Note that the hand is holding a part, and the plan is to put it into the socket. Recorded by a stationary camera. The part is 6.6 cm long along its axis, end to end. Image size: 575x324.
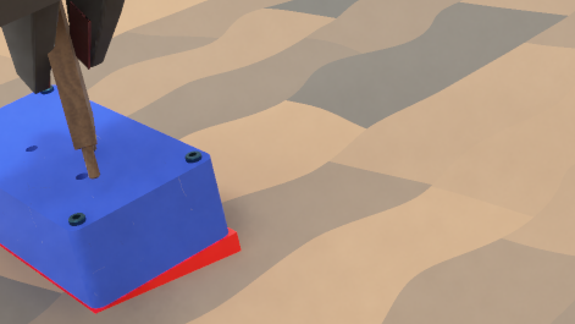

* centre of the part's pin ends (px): x=93, y=163
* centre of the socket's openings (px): x=56, y=162
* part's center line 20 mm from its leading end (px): x=78, y=111
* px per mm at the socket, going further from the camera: 1.1
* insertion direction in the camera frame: [0.23, 0.87, 0.44]
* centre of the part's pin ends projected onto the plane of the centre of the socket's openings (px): x=96, y=174
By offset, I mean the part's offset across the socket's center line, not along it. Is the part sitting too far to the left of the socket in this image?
No
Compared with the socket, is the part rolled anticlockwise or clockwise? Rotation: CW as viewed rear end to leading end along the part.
clockwise
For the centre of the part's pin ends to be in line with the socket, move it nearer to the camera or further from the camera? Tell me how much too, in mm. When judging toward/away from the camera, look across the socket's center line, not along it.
20.0 mm further
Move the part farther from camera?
Yes
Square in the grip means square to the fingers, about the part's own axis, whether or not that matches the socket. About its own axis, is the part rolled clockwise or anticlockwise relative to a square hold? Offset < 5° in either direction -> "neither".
clockwise
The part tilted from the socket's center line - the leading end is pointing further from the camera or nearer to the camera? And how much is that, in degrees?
12° nearer
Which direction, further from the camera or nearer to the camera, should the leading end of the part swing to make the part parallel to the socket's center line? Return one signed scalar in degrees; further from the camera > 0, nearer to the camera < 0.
12
